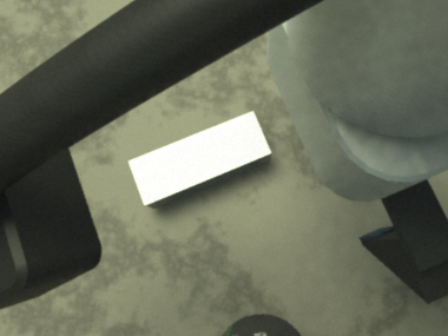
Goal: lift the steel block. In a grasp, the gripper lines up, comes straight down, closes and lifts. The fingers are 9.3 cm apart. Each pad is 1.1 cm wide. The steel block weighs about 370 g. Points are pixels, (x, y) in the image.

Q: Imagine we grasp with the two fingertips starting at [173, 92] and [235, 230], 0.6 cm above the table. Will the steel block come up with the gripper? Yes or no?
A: Yes
